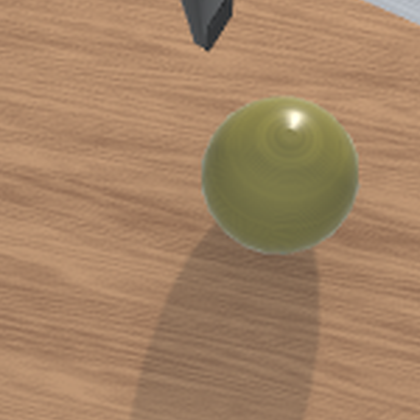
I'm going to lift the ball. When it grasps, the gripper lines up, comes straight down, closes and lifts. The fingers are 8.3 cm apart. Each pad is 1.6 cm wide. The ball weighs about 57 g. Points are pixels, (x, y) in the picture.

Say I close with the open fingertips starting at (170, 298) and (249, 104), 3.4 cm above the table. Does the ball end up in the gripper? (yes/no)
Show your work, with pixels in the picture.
Way in: a finger hits the ball at (272, 97).
Answer: no
